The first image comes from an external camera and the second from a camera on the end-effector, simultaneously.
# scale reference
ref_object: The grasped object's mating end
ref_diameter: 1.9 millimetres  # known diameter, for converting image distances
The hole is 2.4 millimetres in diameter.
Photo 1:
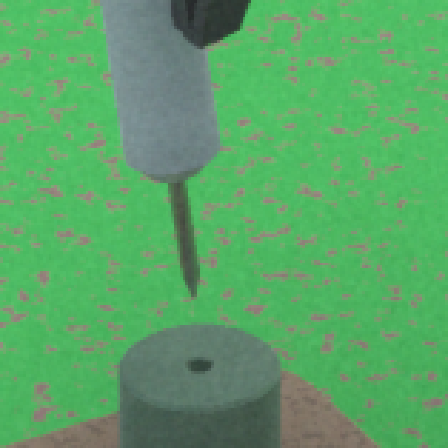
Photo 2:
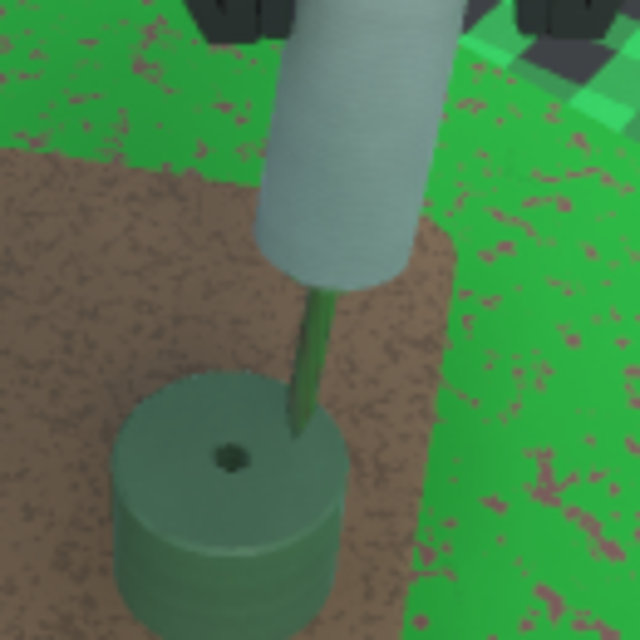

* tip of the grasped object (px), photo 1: (194,298)
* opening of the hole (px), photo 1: (199,364)
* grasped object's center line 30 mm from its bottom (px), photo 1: (153,25)
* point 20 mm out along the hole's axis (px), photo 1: (198,183)
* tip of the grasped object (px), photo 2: (294,440)
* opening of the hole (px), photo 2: (231,455)
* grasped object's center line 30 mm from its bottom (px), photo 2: (369,43)
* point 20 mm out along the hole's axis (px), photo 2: (244,236)
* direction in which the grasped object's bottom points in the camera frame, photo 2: [-0.15, 0.81, 0.56]
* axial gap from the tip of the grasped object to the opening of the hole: 4.7 mm
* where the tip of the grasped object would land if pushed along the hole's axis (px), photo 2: (289,487)
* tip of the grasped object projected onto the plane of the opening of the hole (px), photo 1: (194,339)
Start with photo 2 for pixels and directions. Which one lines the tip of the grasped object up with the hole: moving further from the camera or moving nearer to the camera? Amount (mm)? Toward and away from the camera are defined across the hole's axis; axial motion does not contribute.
further, 2.3 mm
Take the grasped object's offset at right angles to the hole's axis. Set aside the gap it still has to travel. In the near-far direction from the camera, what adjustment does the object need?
Move it farther from the camera.
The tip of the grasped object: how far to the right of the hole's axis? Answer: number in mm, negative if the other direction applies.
4.0
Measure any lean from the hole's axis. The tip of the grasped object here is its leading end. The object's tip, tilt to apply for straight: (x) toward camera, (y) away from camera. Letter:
y
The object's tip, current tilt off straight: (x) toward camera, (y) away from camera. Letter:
x
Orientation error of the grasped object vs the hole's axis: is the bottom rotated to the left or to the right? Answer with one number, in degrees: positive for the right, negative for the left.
-4
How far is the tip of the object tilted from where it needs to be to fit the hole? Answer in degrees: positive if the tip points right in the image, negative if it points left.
-4°
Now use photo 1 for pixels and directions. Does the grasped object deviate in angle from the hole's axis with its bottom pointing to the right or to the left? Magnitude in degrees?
right, 7°
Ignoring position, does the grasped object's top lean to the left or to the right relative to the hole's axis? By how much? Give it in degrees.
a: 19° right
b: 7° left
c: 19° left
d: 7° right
b
